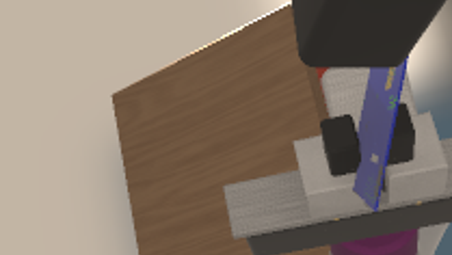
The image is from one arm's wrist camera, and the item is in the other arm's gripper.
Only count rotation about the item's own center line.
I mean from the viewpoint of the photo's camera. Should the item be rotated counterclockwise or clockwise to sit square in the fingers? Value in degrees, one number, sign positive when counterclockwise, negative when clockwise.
24
